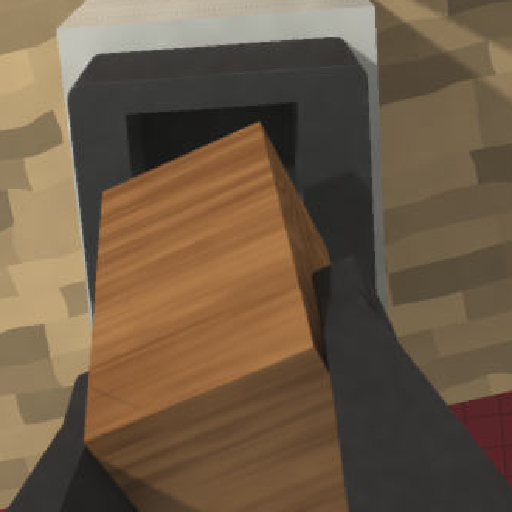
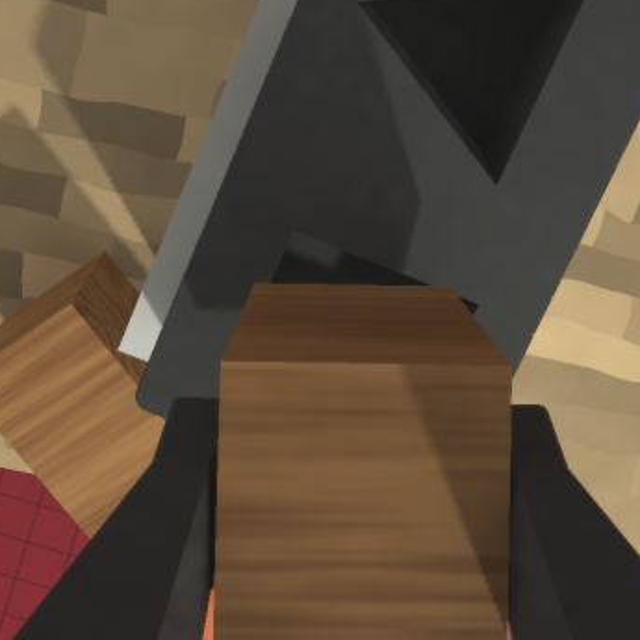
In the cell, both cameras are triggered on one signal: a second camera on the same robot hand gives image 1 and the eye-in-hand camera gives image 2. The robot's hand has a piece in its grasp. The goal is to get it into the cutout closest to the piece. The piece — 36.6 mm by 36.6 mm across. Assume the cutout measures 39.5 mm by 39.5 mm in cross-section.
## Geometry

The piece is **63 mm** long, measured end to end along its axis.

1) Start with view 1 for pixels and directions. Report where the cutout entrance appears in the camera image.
[218, 189]

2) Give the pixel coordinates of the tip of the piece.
[217, 220]

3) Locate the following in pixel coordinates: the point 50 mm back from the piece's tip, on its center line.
[240, 402]

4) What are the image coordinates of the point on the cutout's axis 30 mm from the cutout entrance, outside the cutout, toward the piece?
[216, 244]

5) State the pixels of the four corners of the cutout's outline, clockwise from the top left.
[125, 114], [297, 102], [307, 262], [141, 273]

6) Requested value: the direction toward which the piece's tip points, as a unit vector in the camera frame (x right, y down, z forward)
[-0.09, -0.42, 0.90]

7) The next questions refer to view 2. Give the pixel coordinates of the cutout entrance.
[347, 353]

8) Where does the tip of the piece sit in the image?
[350, 383]

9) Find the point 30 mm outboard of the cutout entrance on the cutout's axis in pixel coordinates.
[347, 434]

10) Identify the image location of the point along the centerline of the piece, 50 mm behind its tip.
[359, 475]

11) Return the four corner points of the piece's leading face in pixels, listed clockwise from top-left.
[254, 283], [450, 286], [446, 485], [249, 482]

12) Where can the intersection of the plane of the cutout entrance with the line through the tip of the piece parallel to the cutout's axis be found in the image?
[350, 348]

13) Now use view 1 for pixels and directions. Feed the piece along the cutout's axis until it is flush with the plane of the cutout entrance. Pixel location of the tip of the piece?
[218, 195]

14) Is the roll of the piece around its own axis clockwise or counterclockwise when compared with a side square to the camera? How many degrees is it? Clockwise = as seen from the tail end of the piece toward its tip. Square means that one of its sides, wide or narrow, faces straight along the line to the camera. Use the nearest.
Counterclockwise, 19°

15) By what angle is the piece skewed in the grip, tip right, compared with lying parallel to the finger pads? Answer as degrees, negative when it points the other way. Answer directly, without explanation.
1

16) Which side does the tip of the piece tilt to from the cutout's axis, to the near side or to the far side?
Near side

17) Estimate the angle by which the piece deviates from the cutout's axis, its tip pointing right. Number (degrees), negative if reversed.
-5

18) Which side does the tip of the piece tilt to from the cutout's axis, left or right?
Left

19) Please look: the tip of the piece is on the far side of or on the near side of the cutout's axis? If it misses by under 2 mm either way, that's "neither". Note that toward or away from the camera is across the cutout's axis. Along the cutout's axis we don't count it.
neither

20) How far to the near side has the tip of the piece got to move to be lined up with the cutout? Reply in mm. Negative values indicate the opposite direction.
1

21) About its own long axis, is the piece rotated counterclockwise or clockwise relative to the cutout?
Counterclockwise

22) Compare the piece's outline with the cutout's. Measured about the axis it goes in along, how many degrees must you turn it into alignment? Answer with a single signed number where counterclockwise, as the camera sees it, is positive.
-21 degrees

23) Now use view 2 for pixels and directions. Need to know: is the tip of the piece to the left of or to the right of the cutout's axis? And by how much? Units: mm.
Right, 1 mm

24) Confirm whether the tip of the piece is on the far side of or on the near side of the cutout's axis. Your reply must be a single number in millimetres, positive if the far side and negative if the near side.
-1
